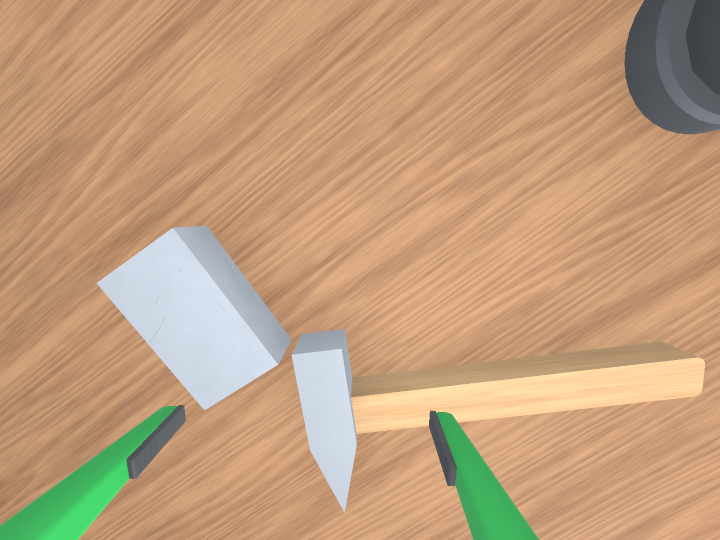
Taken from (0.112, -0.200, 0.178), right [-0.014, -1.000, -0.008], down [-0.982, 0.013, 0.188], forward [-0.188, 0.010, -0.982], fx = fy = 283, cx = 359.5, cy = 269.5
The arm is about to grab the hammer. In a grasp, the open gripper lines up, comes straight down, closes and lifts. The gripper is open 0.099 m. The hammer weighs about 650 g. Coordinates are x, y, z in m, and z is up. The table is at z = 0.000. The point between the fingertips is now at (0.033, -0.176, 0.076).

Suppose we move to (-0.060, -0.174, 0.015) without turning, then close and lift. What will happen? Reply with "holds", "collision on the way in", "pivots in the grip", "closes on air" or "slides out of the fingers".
pivots in the grip

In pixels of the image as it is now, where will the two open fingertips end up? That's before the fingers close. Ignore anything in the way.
(254, 472) and (400, 475)

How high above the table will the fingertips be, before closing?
0.015 m
